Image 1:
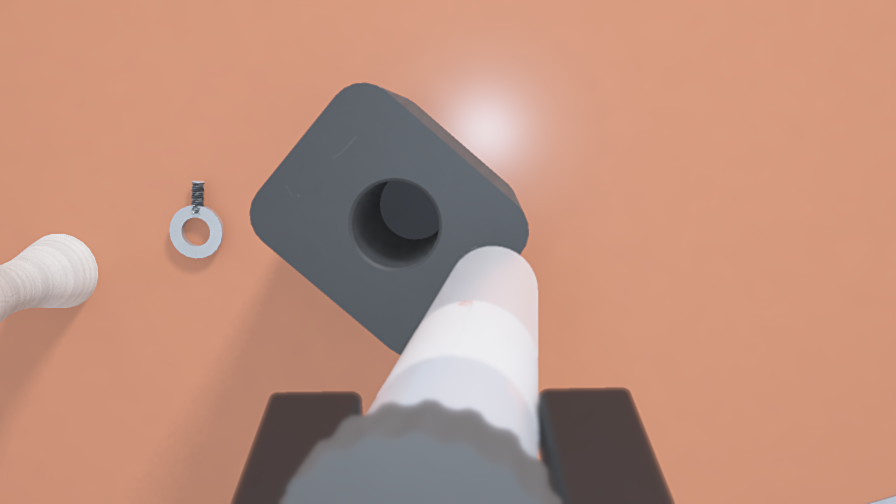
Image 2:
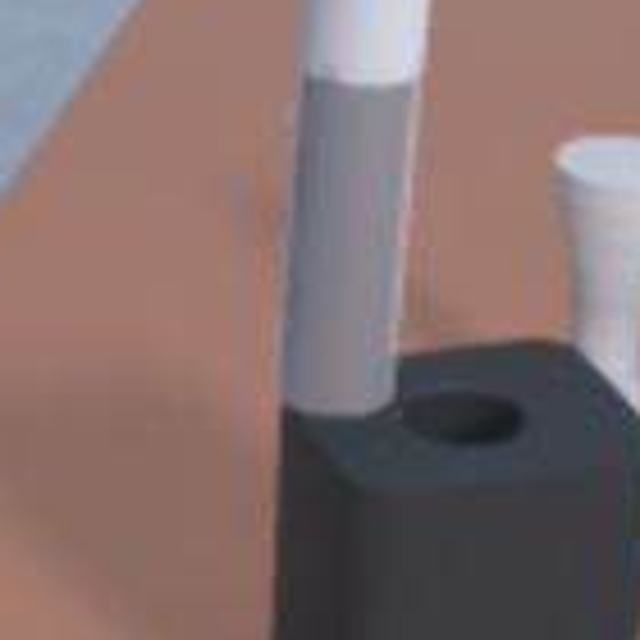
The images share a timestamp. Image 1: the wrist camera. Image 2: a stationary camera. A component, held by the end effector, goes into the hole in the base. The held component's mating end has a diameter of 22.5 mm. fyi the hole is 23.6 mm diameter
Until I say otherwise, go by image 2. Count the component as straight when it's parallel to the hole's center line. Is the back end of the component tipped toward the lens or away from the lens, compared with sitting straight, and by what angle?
Away from the lens, 3.5°
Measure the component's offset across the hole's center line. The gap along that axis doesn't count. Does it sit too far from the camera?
No.
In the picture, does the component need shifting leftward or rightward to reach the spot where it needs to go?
It needs shifting rightward.
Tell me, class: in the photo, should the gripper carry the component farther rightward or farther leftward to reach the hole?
It should carry it farther rightward.
